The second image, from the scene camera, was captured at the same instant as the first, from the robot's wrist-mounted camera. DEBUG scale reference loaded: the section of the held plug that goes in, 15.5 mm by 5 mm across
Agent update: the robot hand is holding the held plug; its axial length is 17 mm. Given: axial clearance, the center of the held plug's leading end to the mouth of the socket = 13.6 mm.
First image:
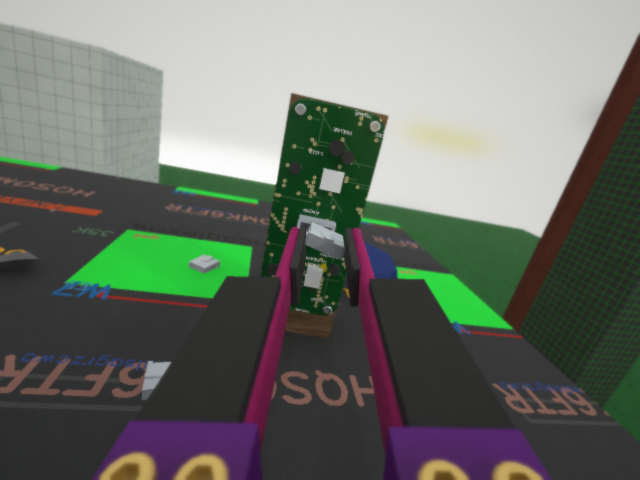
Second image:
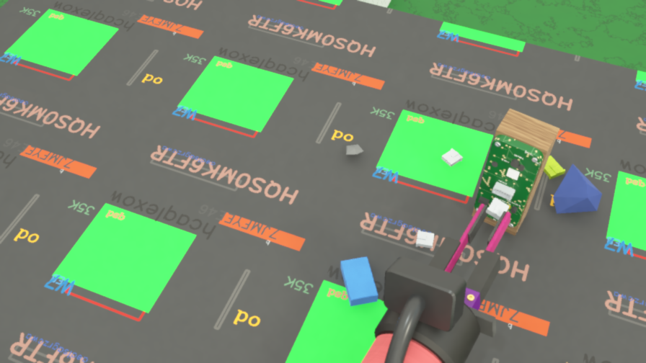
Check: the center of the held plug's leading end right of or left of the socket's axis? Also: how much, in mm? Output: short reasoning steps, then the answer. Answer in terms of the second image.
Leading end at (501, 203), socket at (501, 193)
Gap along the axis ≈ 13.6 mm
Pushed straight in, it lands at (506, 193)
Its miss has a component of 3.9 px right
Scale that way ≈ 1.09 px/mm
Offset = 3.9 / 1.09 = 3.6 mm
Answer: Right, 3.6 mm
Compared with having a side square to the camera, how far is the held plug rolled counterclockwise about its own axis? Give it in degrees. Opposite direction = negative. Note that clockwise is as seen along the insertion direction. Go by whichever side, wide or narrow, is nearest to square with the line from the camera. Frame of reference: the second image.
-5
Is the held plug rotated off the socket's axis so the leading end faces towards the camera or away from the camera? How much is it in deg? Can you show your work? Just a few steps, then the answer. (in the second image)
If it were straight, the held plug would be seen about 52° from end-on
It's seen about 51° from end-on
Its back end leans 52 - 51 = 1° towards the camera, so its leading end points away from the camera
Answer: Away, 1°
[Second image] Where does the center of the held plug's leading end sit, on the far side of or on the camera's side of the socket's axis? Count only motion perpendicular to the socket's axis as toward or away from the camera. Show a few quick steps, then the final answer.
The second image: leading end at (501, 203), socket at (501, 193)
The first image: leading end at (325, 233), socket at (315, 230)
Let g be the gap along the axis, d the offset away from the second image's camera, and s the offset to the right in the second image
s ≈ 3.6 mm
In the second image it looks 7.8 mm out along the axis: 0.78 g + 0.63 d = 7.8
In the first image it looks 1.0 mm out along the axis: 0.31 g + 0.92 d + 0.22 s = 1.0
Solving: g = 13.5 mm, d = -4.3 mm
Answer: Camera's side
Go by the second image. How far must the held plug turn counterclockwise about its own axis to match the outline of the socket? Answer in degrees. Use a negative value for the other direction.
12
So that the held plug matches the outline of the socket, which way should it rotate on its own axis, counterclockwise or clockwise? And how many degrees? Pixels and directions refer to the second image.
Counterclockwise, 12°
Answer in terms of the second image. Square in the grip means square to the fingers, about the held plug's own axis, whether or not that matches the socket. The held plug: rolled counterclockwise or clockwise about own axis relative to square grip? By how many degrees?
Clockwise, 24°
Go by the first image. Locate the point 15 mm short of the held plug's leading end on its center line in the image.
(325, 245)
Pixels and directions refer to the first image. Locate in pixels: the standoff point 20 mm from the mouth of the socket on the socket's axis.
(314, 244)
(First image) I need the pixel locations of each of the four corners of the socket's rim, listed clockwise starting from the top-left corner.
(301, 221), (332, 228), (330, 238), (298, 232)
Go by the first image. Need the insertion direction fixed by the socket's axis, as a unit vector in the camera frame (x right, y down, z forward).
[0.02, -0.34, 0.94]
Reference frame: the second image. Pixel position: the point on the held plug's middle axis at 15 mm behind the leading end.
(494, 214)
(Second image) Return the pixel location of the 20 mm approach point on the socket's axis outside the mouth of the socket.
(493, 208)
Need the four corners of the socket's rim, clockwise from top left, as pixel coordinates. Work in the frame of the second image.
(494, 188), (510, 195), (509, 199), (493, 192)
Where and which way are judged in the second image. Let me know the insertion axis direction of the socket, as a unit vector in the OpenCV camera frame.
[0.52, -0.67, 0.53]
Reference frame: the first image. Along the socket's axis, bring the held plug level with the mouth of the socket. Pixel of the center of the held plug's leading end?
(325, 224)
